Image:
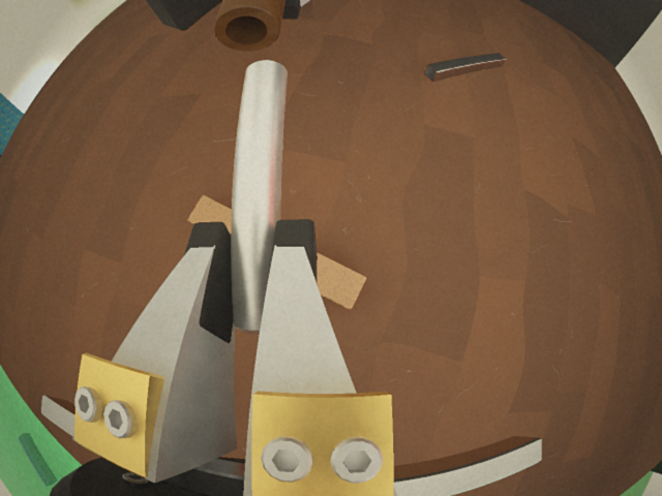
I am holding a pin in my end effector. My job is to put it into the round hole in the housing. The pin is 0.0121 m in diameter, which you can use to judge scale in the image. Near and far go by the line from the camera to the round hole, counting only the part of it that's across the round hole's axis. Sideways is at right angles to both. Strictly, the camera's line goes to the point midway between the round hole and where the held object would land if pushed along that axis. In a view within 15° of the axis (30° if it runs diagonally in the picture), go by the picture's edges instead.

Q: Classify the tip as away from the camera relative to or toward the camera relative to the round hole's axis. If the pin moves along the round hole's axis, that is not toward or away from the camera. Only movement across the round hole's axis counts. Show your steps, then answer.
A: Tip at [267, 69], round hole at [246, 30]
Gap along the axis ≈ 11.9 mm
Pushed straight in, it lands at [271, 43]
Its miss has a component of 9.5 px away from the camera
Scale that way ≈ 2.2 px/mm
Offset = 9.5 / 2.2 = 4.3 mm
Answer: away
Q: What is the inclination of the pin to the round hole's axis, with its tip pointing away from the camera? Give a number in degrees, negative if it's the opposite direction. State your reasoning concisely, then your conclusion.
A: If it were straight, the pin would be seen about 50° from end-on
It's seen about 50° from end-on
Its tail end leans 50 - 50 = 0°
Answer: 0
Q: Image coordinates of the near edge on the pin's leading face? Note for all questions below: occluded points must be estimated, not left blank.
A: [269, 60]
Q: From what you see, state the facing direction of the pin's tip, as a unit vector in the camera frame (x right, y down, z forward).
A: [-0.01, -1.00, 0.02]
